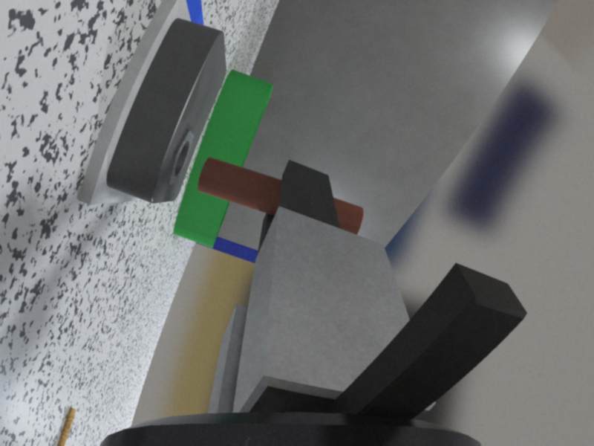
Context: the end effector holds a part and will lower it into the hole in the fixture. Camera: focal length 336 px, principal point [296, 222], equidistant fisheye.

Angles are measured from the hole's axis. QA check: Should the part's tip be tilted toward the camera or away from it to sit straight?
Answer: The tip should be tilted 6° toward the camera.

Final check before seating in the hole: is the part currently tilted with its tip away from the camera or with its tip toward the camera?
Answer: It is tilted with its tip 6° away from the camera.

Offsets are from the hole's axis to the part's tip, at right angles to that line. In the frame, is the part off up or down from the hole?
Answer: down

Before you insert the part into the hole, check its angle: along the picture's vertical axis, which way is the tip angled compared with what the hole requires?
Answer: Down

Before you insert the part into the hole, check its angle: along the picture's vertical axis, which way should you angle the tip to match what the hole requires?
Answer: Up
